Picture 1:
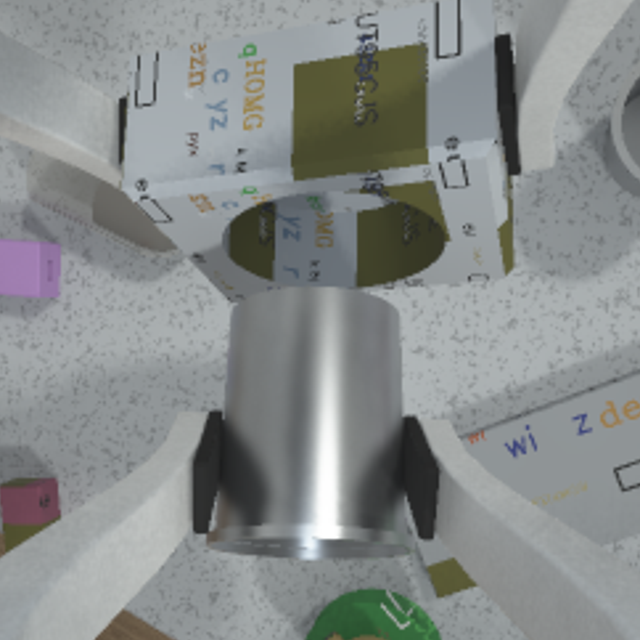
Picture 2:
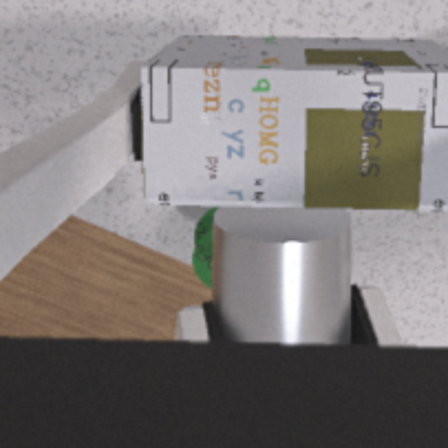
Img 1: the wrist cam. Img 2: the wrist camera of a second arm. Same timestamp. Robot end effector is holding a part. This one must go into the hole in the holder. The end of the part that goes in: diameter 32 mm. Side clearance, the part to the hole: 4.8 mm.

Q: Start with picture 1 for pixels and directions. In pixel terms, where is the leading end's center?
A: (315, 318)
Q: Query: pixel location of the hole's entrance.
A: (333, 246)
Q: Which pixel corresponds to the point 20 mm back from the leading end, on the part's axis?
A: (312, 422)
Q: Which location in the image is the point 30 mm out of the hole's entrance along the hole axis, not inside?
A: (330, 402)
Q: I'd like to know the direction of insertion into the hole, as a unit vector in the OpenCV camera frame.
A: [0.03, -0.98, 0.21]
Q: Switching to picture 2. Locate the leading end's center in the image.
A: (282, 216)
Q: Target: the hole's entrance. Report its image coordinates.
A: (302, 169)
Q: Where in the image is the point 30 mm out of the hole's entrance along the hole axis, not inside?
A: (299, 294)
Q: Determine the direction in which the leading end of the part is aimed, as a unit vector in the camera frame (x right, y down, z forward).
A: [0.02, -0.98, -0.20]
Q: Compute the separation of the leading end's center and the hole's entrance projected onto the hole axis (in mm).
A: 12.5
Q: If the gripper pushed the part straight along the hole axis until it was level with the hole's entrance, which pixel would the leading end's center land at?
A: (283, 164)
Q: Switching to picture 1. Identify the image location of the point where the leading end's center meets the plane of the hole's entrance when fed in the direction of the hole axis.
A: (316, 256)
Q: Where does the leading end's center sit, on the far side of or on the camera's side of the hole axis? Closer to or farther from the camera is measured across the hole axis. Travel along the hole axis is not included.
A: Far side
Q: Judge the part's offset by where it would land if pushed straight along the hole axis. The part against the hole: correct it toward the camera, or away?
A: toward the camera
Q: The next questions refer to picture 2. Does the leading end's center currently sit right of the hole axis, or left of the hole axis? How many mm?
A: 4.3 mm left
